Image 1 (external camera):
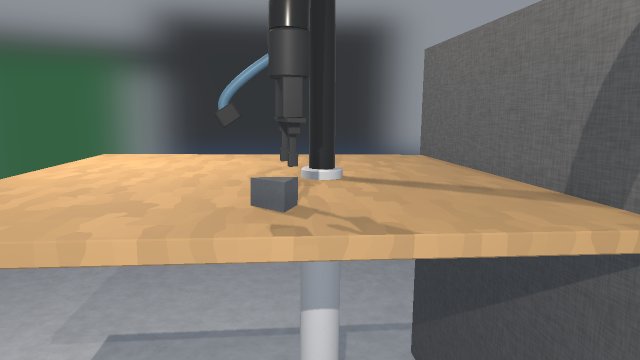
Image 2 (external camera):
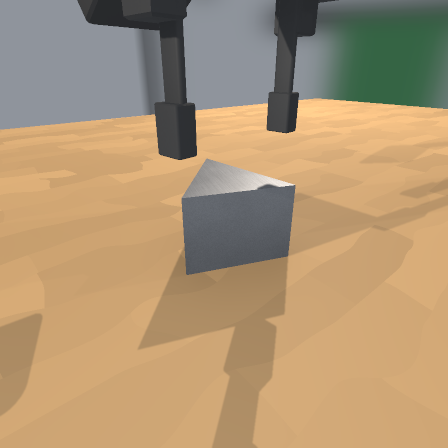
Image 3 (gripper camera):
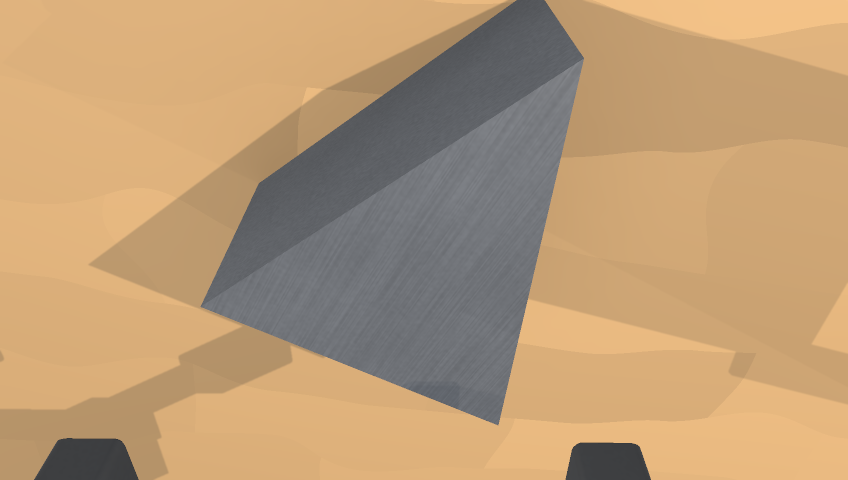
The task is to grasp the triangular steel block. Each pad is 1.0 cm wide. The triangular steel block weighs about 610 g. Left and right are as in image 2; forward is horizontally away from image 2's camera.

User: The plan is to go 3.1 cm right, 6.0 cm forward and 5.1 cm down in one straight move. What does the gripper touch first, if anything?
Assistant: The triangular steel block
